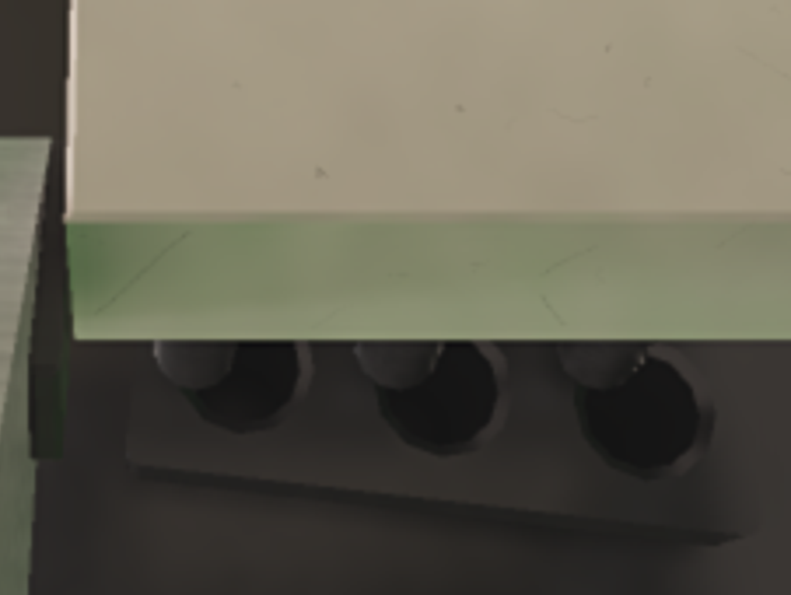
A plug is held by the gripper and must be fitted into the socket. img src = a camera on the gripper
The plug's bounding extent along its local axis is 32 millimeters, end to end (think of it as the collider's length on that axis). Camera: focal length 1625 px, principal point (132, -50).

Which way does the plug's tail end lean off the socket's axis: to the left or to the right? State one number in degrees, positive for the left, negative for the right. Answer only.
-1

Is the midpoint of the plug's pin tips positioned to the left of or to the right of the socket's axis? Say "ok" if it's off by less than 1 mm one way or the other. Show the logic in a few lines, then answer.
Leading end at (395, 350), socket at (442, 385)
Gap along the axis ≈ 1.9 mm
Pushed straight in, it lands at (392, 356)
Its miss has a component of 48.9 px to the left
Scale that way ≈ 16.57 px/mm
Offset = 48.9 / 16.57 = 3.0 mm
So: left

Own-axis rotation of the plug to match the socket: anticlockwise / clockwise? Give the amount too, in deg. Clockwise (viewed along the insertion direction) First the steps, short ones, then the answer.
Across its leading end, its midline runs from (158, 350) to (633, 350)
Matched to the socket, that would run from (160, 324) to (636, 377)
So it's rolled about 7° anticlockwise
So: clockwise, 7°

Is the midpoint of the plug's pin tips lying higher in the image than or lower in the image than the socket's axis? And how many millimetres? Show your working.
Leading end at (395, 350), socket at (442, 385)
Gap along the axis ≈ 1.9 mm
Pushed straight in, it lands at (392, 356)
Its miss has a component of 28.4 px toward the top of the picture
Scale that way ≈ 16.82 px/mm
Offset = 28.4 / 16.82 = 1.7 mm
So: higher, 1.7 mm

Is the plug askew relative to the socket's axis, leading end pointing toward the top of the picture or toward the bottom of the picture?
down

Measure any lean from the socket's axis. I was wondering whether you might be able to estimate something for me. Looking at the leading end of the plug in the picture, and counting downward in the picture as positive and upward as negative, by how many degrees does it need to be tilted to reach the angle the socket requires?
-10°

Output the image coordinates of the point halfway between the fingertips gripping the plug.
(442, 178)

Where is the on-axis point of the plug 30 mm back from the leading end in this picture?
(485, 104)

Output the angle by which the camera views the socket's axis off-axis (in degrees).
13°

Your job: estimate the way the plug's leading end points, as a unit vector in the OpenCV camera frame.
[0.00, 0.57, 0.82]

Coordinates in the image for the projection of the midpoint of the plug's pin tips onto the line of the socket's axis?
(447, 379)
